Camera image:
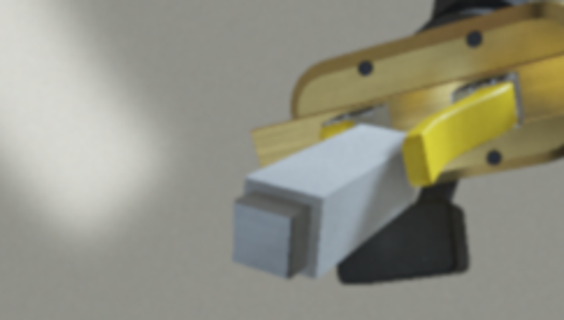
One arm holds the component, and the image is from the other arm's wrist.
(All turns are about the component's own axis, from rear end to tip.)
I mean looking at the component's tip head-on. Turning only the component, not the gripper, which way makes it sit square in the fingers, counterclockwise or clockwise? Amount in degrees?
counterclockwise, 21.2°

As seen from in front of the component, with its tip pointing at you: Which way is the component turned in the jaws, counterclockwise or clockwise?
clockwise

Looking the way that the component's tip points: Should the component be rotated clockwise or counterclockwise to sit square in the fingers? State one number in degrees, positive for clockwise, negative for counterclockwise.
21.2

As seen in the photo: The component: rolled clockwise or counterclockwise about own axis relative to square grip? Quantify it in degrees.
clockwise, 21.2°
